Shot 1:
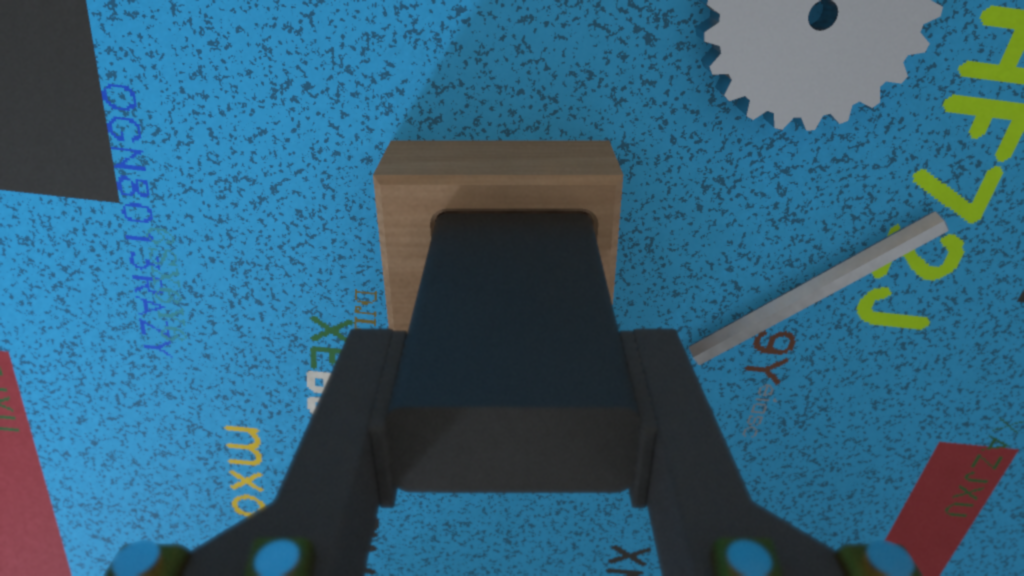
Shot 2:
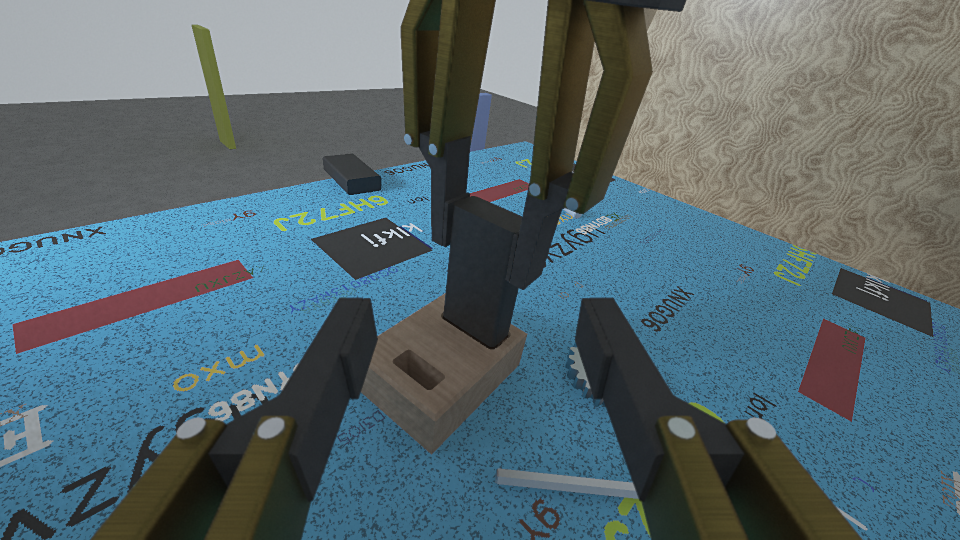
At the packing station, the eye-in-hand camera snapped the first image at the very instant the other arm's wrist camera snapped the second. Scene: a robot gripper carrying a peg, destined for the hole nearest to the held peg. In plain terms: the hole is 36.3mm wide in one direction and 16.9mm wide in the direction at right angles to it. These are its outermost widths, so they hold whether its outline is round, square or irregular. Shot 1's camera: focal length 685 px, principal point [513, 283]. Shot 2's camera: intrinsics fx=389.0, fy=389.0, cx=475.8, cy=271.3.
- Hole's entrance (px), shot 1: [514, 246]
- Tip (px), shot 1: [513, 246]
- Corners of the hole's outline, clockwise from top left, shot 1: [433, 212], [594, 212], [590, 278], [437, 278]
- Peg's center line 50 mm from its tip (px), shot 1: [513, 377]
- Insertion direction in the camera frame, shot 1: [0.00, -0.48, 0.88]
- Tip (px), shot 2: [475, 324]
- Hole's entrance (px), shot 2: [475, 324]
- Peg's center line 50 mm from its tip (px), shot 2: [487, 246]
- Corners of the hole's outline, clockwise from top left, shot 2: [440, 315], [460, 302], [510, 333], [492, 349]
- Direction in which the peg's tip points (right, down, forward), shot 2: [-0.12, 0.82, 0.57]
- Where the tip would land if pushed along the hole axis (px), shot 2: [475, 324]
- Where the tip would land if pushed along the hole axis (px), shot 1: [513, 245]
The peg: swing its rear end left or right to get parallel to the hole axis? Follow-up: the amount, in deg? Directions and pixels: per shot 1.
0°
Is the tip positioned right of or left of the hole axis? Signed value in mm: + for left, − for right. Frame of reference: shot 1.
0.1
